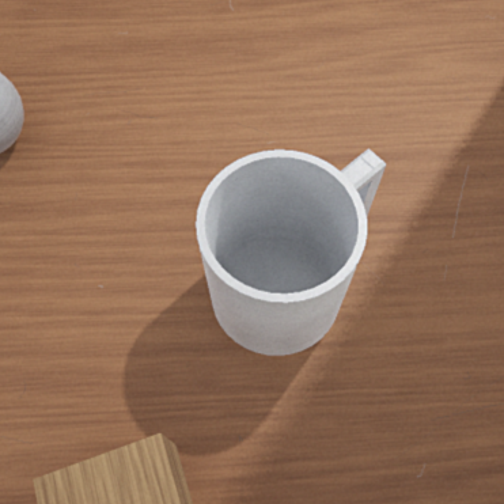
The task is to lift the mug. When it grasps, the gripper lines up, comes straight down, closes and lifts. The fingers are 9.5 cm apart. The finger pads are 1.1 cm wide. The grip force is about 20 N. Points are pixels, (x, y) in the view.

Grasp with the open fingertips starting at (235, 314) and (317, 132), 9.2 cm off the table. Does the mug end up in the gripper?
No
